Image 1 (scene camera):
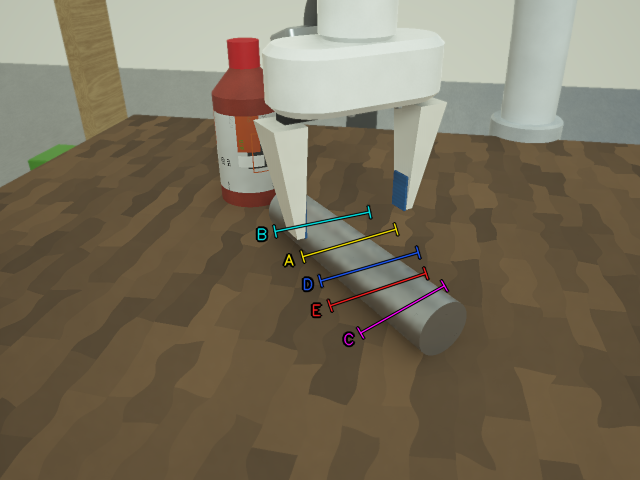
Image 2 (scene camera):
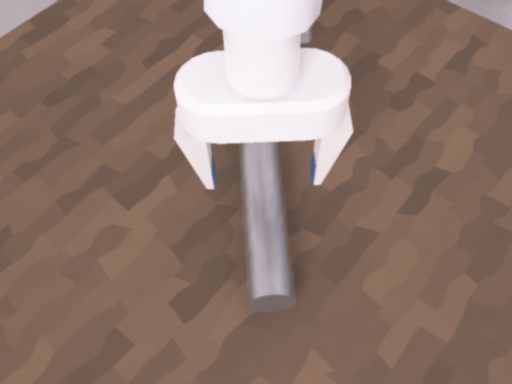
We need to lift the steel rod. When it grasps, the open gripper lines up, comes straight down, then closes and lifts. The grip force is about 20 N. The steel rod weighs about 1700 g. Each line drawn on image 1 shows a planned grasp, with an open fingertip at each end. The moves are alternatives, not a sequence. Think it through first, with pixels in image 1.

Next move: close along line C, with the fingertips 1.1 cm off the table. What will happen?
Open fingertips: [360, 332] and [444, 285]
Way in: clear.
The fingers overlap it by 2.6 cm from their tips.
Width at the pads: 3.9 cm
Once gripped, the pads press on it about 5° from head-on.
Weight: about 1700 g
Center of mass: [351, 257], 6.2 cm horizontally from the middle of where it's gripped
That's more twist than the pads can resist.
Answer: It swings in the fingers, since they grip too far from its center of mass.

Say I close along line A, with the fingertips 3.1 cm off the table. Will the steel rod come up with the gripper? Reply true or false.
Open fingertips: [302, 256] and [396, 229]
Way in: clear.
The fingers overlap it by 0.6 cm from their tips.
They meet a corner or a slope.
That's too steep for friction to hold.
Answer: false
